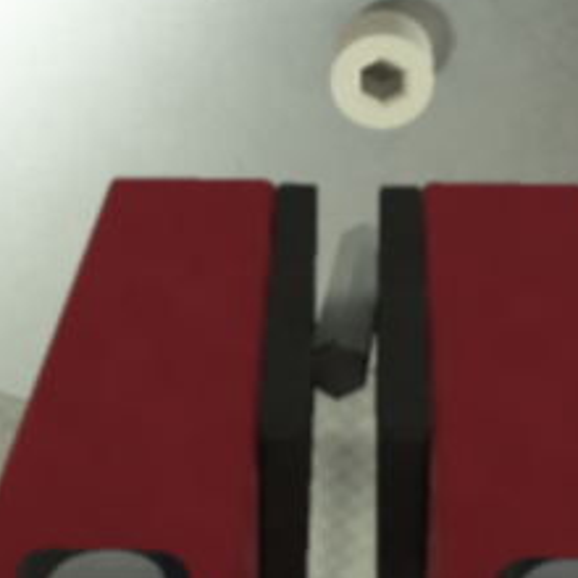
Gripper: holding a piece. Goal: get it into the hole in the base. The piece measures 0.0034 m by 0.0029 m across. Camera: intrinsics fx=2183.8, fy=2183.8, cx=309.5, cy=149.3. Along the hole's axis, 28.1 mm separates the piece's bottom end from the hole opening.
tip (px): (364, 246)
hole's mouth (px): (382, 82)
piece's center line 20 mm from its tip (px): (348, 321)
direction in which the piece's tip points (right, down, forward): [0.07, -0.17, 0.98]
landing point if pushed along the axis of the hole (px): (364, 70)
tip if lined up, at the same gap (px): (385, 259)

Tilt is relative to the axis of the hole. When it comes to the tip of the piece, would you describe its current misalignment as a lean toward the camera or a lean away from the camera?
Away

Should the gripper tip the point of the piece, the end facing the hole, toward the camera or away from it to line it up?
Toward the camera

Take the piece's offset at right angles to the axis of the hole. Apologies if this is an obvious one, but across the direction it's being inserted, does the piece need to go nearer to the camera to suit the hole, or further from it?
further

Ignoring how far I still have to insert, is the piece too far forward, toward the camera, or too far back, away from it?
It's too far forward.

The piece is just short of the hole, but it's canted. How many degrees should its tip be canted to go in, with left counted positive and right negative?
+2°

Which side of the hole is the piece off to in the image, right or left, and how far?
Left, 1.3 mm

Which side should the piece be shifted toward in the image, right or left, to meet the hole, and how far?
Right, 1.3 mm
